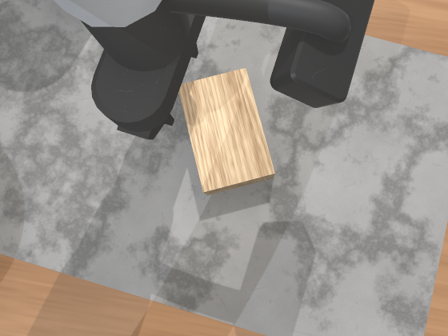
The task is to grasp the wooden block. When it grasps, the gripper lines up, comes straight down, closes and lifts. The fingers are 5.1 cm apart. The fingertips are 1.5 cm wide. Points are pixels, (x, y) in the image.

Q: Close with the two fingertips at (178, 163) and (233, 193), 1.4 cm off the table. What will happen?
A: A finger hits the wooden block on the way in.
